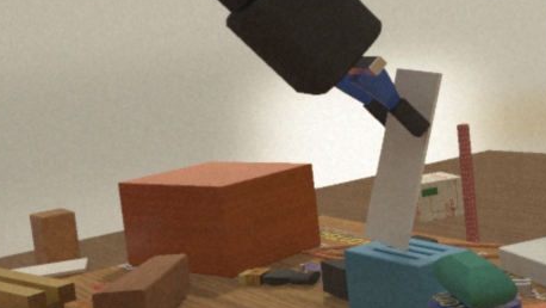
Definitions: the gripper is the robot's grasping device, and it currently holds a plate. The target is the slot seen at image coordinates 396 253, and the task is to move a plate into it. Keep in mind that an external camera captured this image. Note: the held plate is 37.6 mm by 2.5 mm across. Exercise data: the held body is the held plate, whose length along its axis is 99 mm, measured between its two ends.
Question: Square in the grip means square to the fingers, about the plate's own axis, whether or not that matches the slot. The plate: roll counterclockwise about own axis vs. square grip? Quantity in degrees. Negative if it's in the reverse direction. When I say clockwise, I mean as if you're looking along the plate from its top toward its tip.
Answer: +16
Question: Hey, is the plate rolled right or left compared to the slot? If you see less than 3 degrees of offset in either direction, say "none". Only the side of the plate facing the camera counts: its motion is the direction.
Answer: none
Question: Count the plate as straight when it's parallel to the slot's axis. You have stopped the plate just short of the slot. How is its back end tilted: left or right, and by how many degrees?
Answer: Right, 17°
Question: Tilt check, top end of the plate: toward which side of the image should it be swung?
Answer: Left
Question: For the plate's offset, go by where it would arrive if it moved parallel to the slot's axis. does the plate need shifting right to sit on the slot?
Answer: yes
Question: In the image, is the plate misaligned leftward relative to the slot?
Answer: Yes
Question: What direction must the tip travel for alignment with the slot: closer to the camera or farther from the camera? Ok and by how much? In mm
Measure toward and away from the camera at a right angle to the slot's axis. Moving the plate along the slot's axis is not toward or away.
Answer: Hard to tell from this view: somewhere between 18 mm closer and 7 mm closer. I'd look again from closer, or from another side.
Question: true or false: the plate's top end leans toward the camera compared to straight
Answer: false
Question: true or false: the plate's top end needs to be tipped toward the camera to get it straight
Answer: true
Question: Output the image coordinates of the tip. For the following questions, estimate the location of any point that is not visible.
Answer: (384, 243)
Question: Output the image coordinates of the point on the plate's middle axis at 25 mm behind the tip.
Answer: (393, 199)
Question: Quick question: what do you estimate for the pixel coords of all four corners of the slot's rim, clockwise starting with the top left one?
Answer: (372, 249), (376, 248), (421, 258), (416, 259)
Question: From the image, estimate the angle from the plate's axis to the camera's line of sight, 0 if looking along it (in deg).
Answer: 82
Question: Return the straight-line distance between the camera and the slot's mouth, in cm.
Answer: 47.7 cm
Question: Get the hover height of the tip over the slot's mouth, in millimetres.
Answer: 3
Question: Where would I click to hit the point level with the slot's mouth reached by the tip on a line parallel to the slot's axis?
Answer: (385, 249)
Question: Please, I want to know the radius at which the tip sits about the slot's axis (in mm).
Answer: 14
